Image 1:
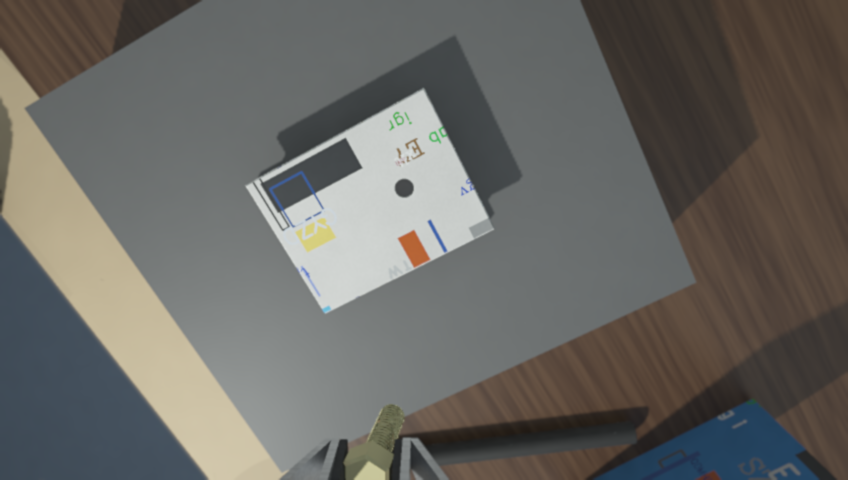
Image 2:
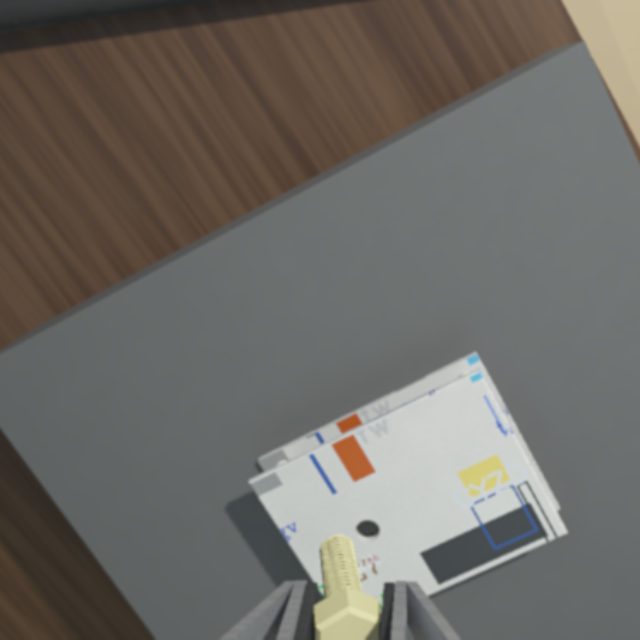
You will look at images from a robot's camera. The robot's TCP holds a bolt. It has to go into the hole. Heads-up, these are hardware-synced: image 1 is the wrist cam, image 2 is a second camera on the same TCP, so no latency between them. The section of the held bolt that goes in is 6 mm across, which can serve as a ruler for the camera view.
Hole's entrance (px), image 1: [404, 188]
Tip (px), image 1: [392, 414]
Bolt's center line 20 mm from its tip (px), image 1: [369, 470]
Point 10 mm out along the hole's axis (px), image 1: [403, 194]
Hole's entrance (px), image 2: [367, 530]
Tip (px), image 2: [336, 549]
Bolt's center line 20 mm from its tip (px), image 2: [348, 628]
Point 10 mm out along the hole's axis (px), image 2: [364, 552]
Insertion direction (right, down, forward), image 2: [0.00, -0.27, 0.96]
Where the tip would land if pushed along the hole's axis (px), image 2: [367, 388]
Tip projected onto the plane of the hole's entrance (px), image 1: [403, 301]
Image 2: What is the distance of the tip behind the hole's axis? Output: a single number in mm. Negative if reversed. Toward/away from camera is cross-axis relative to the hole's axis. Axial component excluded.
-40.9
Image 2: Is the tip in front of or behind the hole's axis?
In front
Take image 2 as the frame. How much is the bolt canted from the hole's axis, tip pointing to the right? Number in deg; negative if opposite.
-11
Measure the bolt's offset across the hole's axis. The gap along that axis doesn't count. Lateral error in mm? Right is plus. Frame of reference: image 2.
-5.7 mm
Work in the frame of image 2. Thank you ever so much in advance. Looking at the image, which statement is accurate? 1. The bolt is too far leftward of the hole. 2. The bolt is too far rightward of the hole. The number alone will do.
1
